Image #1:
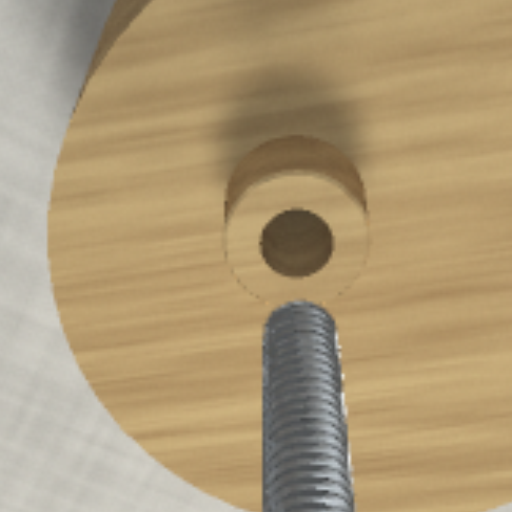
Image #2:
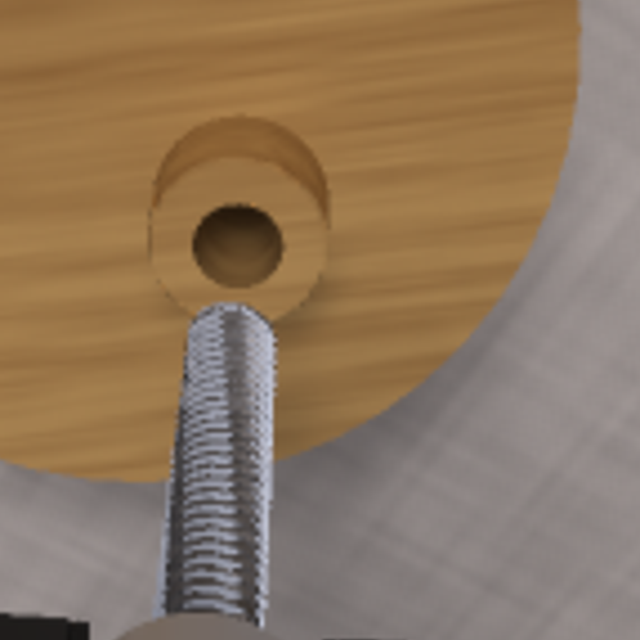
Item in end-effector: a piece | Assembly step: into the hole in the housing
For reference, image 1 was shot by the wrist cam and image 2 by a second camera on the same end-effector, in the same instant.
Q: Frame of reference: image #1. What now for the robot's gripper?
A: It's lined up and straight, so push it straight in.
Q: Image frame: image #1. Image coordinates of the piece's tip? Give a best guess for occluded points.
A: [299, 331]
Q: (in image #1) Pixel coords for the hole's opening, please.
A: [296, 244]
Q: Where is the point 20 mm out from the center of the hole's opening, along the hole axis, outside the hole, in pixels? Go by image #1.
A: [300, 335]
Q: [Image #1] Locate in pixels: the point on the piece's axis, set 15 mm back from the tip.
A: [304, 415]
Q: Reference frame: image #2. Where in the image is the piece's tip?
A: [231, 339]
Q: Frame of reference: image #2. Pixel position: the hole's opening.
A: [238, 247]
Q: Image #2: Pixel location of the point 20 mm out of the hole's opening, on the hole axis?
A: [231, 349]
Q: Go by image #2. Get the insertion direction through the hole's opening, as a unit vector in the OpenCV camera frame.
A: [0.02, -0.64, 0.77]
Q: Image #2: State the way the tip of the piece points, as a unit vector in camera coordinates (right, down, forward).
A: [0.03, -0.65, 0.76]
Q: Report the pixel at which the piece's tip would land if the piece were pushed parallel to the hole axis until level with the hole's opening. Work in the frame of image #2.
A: [238, 244]
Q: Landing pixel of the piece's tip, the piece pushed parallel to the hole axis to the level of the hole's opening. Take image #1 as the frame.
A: [296, 246]
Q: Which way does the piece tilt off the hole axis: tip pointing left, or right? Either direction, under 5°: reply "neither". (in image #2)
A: neither
